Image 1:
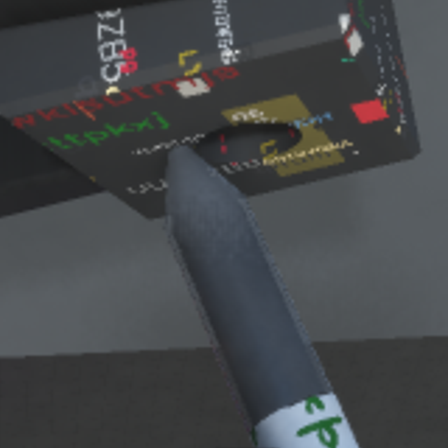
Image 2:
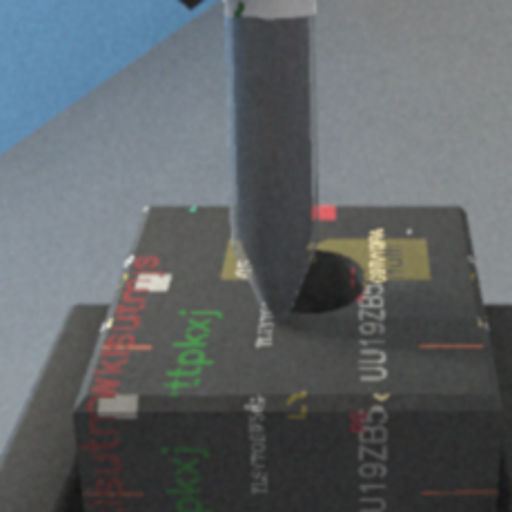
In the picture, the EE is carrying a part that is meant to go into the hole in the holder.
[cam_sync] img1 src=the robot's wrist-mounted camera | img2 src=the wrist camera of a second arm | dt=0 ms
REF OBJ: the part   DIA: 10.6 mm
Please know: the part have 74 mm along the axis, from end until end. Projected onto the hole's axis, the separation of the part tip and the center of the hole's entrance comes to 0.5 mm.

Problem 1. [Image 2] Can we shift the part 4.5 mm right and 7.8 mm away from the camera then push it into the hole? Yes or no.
No. Swing the part's tail end 16° towards the camera, pivoting on its tip. Then make that move, and guide it straight in.

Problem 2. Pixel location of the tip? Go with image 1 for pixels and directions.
(178, 151)

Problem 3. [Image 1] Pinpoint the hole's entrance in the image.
(248, 142)

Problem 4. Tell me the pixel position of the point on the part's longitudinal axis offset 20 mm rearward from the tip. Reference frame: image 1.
(237, 288)

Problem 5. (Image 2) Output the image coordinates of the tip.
(277, 316)

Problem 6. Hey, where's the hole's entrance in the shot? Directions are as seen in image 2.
(312, 280)

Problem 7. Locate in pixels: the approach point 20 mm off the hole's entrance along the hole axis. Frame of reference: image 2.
(311, 143)

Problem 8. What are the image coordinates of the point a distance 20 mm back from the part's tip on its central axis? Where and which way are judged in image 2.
(273, 155)

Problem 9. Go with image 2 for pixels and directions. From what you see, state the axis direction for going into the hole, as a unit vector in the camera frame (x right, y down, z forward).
[-0.01, 0.93, 0.37]

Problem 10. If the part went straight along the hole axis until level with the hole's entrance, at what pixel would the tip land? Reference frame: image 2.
(277, 319)

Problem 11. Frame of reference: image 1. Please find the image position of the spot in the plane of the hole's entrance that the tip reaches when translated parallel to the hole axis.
(177, 147)

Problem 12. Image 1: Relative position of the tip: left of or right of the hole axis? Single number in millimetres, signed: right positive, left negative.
-8.8

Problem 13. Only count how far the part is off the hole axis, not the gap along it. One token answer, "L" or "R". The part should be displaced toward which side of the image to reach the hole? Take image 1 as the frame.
R
